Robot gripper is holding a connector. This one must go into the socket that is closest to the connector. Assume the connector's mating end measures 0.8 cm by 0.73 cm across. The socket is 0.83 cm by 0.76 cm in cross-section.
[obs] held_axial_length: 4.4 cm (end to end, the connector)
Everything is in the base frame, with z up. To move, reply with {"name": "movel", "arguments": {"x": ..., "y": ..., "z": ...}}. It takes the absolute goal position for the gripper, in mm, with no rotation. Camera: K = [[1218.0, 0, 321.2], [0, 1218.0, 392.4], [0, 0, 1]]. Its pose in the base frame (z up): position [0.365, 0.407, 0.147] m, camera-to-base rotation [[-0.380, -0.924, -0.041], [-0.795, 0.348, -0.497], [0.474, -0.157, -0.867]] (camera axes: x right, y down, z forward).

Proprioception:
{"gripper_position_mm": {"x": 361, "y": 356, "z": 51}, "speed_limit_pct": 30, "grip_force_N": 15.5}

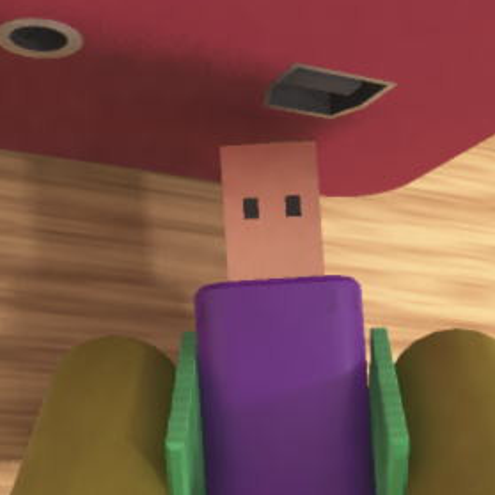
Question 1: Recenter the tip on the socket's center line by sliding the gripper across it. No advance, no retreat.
{"name": "movel", "arguments": {"x": 360, "y": 355, "z": 58}}
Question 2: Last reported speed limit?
30%
